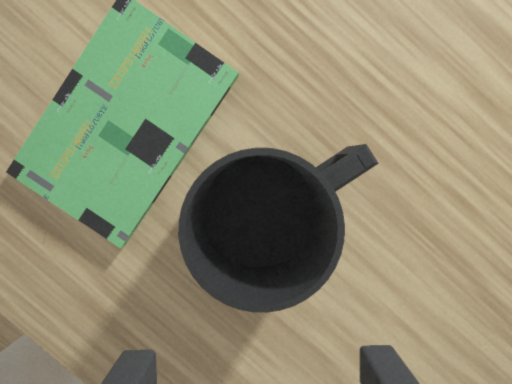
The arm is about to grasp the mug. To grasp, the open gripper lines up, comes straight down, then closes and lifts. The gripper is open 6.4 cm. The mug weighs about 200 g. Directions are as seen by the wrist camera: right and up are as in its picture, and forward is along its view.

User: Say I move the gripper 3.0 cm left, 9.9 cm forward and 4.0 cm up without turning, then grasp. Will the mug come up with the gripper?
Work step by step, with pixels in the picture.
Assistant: Open fingertips: [143, 221] and [260, 218]
Their height above the table: 4.8 cm
Way in: clear.
The fingers overlap it by 3.0 cm from their tips.
Width at the pads: 0.4 cm
Once gripped, the pads press on it head-on.
Weight: about 200 g
Center of mass: [268, 212], 4.3 cm horizontally from the middle of where it's gripped
The pads can hold that.
Answer: Yes.

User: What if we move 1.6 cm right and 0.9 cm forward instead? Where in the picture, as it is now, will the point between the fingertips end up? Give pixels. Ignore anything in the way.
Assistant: [304, 355]

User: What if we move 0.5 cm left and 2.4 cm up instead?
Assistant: [240, 291]
